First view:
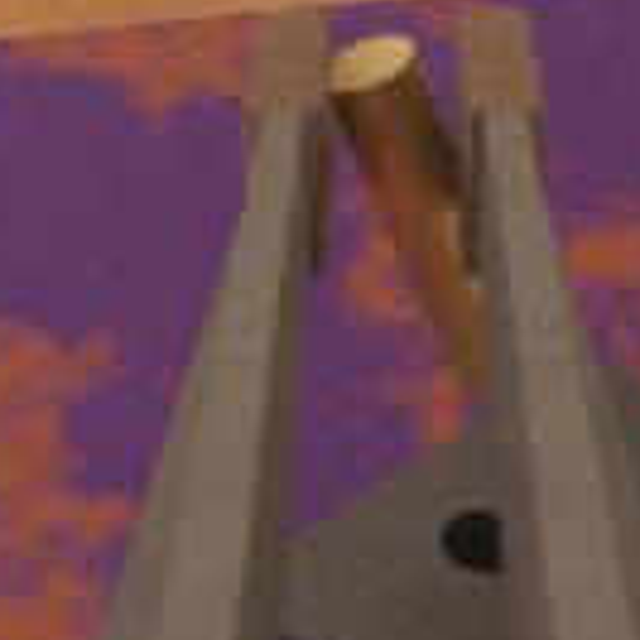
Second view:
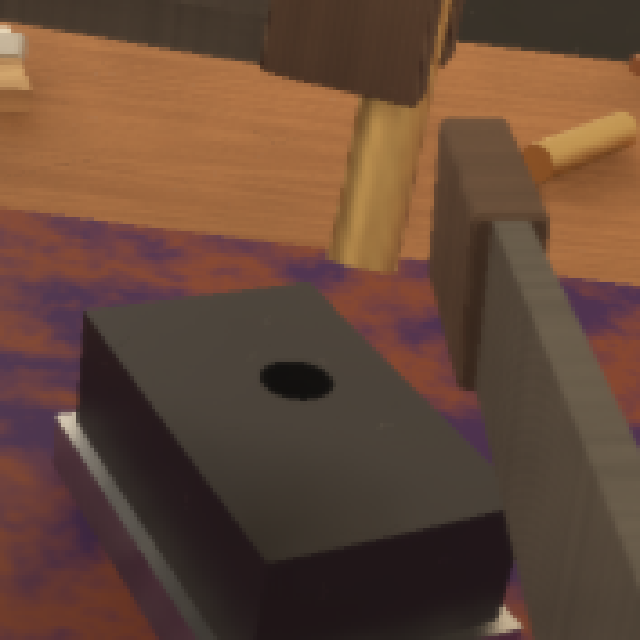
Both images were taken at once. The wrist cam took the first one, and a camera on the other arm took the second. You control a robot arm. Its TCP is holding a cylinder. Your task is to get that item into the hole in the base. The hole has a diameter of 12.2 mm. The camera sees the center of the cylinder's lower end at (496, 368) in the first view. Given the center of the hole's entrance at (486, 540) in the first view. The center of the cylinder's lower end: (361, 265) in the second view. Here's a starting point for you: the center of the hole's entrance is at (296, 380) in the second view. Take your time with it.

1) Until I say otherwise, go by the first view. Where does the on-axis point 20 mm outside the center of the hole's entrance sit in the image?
(495, 427)

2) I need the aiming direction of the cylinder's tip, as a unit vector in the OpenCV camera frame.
[0.34, 0.83, 0.43]

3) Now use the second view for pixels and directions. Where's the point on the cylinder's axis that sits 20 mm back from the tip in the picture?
(387, 137)

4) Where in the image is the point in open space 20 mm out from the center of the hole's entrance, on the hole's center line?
(313, 271)

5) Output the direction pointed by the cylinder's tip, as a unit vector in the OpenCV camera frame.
[-0.19, 0.98, 0.05]

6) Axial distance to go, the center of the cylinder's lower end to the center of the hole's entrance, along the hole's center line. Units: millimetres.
23.4 mm

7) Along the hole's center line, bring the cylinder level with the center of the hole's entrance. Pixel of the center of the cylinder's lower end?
(340, 392)

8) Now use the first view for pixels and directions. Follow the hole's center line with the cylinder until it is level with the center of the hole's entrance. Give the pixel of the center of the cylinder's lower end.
(486, 501)

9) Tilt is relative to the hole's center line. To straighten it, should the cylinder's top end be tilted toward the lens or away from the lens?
Away from the lens, 4 degrees.

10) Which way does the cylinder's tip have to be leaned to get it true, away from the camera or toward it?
Toward

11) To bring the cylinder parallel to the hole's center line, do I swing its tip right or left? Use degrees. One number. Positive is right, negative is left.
-21

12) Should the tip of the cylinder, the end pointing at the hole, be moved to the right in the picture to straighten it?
No

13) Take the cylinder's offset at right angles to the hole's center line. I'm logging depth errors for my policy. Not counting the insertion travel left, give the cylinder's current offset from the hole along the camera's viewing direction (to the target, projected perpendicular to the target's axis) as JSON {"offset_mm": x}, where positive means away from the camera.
{"offset_mm": 7.5}
